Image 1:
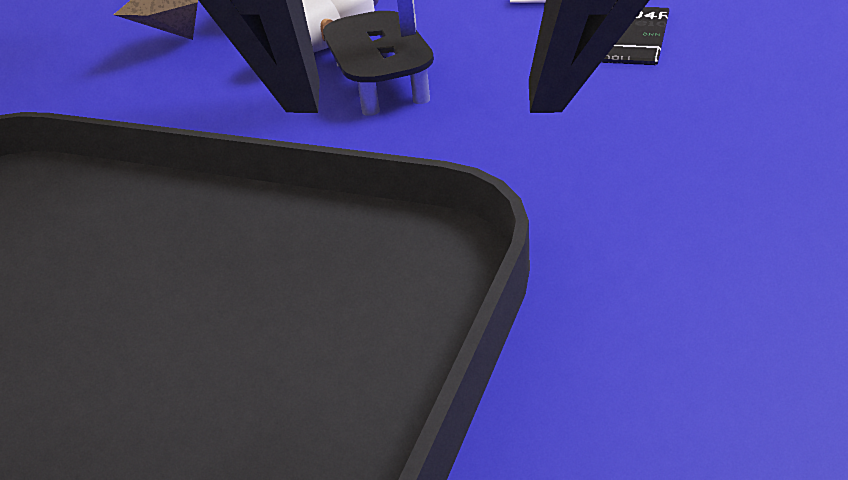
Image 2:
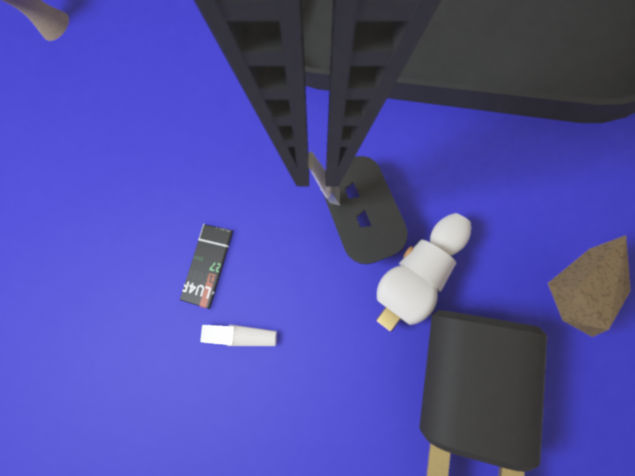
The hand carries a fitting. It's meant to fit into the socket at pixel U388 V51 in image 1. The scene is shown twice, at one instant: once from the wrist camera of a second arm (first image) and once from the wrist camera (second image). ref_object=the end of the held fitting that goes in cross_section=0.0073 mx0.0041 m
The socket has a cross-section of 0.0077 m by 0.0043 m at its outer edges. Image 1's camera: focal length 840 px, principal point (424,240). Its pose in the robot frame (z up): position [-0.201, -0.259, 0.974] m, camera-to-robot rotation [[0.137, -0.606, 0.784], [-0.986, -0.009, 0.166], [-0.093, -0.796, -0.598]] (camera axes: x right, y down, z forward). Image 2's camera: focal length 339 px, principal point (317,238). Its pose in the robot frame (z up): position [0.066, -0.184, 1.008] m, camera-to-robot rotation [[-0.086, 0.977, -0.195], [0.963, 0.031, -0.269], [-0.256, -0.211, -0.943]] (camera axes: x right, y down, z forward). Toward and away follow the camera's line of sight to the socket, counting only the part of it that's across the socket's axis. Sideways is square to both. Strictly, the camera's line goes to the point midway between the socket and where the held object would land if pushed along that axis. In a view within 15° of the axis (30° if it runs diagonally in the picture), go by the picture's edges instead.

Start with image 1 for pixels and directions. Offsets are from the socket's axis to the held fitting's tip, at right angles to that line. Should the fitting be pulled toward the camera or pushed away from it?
pulled
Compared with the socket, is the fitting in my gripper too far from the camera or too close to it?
It's too far from the camera.
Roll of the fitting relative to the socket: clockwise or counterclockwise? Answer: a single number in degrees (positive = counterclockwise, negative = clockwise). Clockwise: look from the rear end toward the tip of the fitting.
-19
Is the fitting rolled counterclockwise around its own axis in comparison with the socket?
No
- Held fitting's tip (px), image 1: (409,31)
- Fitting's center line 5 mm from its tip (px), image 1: (407,14)
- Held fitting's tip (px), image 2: (334,197)
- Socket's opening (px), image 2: (351,191)
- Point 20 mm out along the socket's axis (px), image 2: (342,172)
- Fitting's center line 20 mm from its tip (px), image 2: (323,179)
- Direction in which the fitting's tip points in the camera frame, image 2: [0.26, 0.21, 0.94]
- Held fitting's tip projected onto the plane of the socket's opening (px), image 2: (336,200)
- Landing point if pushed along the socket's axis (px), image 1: (410,44)
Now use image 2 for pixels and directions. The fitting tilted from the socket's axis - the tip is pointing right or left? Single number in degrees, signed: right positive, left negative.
0
